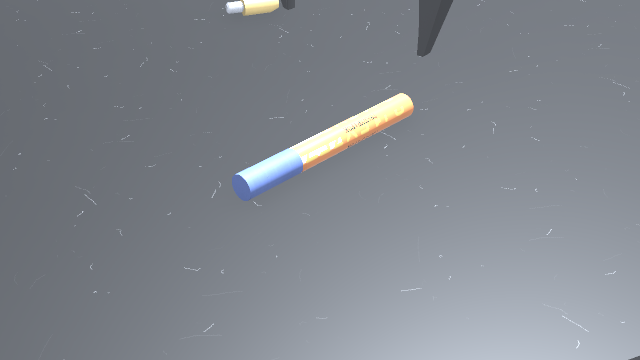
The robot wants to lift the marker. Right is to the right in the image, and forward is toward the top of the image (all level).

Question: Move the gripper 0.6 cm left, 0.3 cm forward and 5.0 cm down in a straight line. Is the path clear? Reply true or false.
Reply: true
